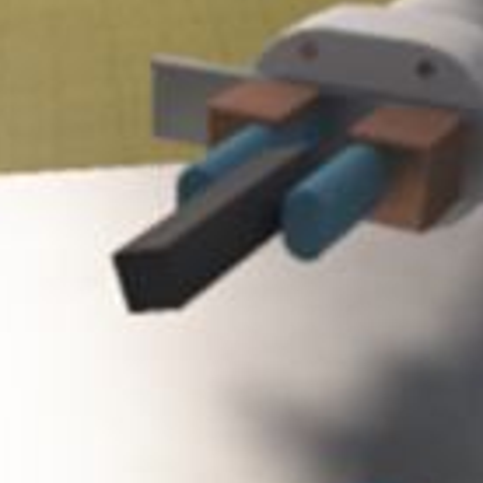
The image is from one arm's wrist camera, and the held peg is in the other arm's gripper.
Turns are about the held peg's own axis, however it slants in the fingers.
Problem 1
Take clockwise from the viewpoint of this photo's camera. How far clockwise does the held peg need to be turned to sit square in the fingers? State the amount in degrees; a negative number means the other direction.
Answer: 19.0

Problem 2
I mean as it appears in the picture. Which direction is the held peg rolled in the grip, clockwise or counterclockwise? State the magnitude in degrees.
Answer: Counterclockwise, 19.0 deg
